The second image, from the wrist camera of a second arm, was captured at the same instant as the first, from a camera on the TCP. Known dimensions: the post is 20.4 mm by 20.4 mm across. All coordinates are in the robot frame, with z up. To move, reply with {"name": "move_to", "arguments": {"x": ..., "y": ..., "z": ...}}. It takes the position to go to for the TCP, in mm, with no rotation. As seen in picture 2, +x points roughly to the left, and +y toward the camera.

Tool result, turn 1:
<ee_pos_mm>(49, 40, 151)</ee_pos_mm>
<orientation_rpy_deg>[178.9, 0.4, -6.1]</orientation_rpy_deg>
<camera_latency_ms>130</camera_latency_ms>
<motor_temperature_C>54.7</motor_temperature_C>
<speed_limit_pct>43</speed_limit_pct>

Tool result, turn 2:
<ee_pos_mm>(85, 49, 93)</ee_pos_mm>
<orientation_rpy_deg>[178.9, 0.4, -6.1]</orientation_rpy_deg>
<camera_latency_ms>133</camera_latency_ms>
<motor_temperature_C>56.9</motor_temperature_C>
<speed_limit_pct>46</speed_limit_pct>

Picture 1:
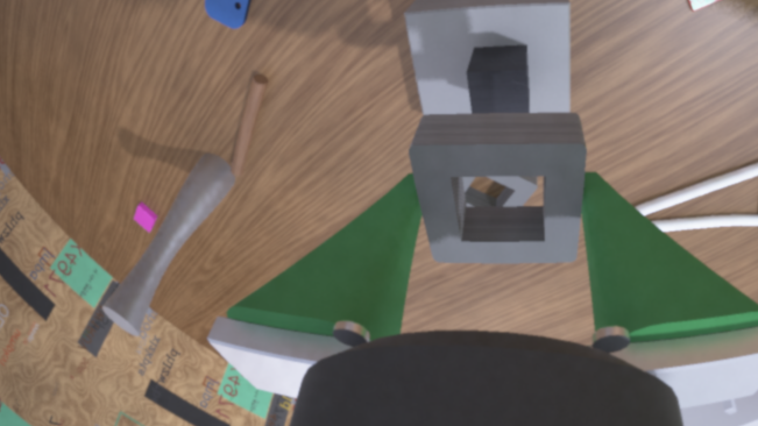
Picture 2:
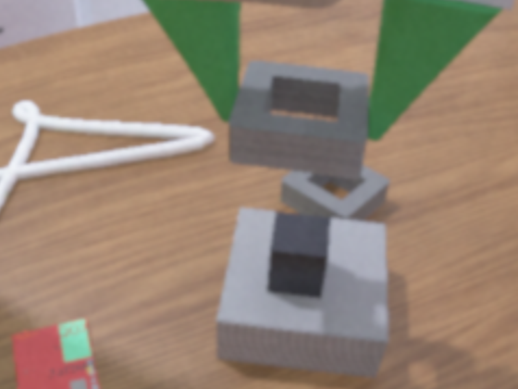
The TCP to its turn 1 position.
{"name": "move_to", "arguments": {"x": 49, "y": 40, "z": 151}}
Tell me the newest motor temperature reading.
56.9 C
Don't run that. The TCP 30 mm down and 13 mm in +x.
{"name": "move_to", "arguments": {"x": 98, "y": 49, "z": 63}}
